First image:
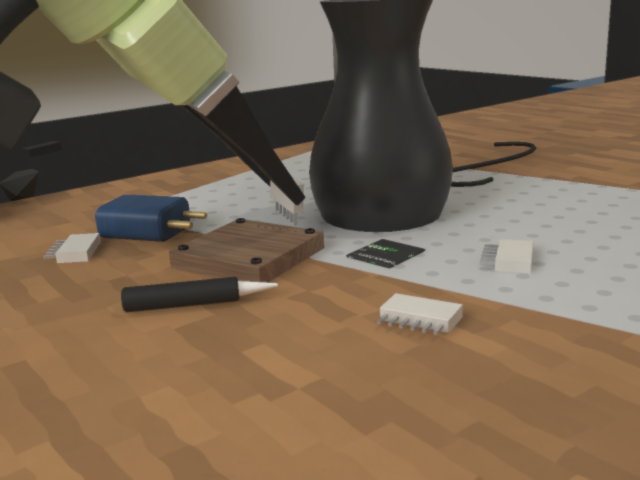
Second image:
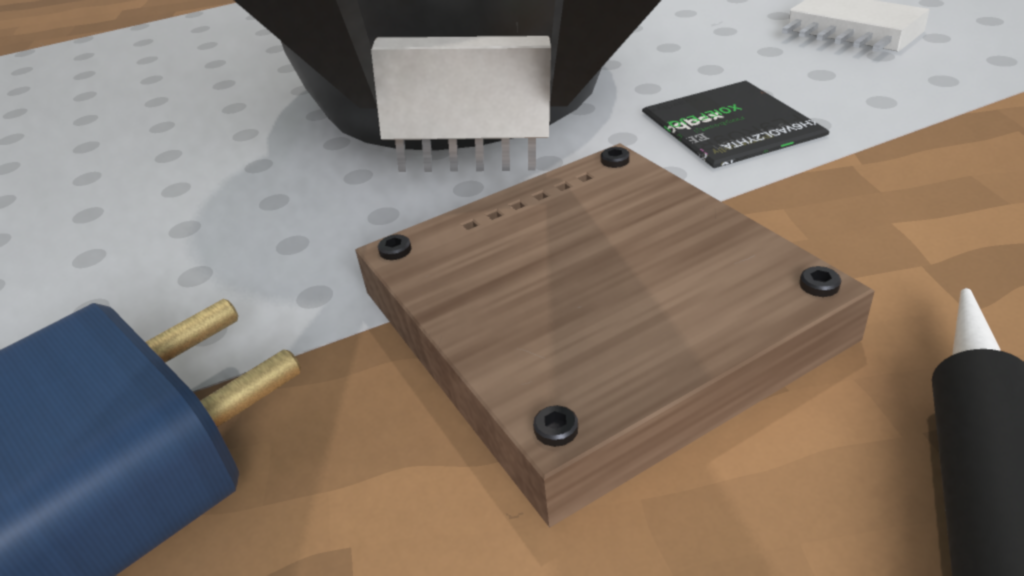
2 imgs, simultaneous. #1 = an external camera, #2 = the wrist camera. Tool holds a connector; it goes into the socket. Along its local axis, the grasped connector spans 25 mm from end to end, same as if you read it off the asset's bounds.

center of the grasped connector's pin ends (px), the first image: [285, 217]
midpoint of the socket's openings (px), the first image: [277, 228]
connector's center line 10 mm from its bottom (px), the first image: [286, 201]
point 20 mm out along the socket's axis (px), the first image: [275, 194]
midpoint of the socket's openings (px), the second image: [529, 199]
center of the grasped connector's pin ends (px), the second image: [467, 169]
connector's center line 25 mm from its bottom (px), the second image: [461, 42]
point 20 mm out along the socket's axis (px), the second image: [519, 99]
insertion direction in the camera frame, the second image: [0.10, 0.78, 0.62]
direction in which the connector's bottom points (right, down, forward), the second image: [0.01, 0.82, 0.58]
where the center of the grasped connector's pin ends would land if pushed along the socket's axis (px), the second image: [468, 176]
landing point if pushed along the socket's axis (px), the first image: [285, 219]

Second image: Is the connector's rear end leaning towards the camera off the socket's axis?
no

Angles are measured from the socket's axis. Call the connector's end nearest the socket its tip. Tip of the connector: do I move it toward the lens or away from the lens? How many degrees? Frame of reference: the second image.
Away from the lens, 3°

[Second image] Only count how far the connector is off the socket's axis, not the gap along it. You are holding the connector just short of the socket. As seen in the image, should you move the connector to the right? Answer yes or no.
Yes

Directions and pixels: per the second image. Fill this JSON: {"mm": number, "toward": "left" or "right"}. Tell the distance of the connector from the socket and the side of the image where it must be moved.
{"mm": 11.1, "toward": "right"}

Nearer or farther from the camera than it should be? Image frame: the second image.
farther

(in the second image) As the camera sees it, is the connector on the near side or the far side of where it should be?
the far side

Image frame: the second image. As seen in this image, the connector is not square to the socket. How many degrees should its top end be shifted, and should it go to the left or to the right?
5 degrees, to the left

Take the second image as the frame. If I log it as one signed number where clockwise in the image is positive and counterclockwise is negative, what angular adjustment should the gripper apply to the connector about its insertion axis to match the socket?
-30°

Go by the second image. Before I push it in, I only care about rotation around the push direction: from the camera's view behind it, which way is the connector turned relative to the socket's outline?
Clockwise

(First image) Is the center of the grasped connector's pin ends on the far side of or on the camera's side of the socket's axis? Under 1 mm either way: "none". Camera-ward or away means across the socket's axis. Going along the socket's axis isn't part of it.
far side

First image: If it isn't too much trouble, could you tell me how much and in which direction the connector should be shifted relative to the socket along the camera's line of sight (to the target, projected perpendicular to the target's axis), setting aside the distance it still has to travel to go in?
15.3 mm toward the camera

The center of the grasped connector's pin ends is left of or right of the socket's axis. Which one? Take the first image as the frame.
right
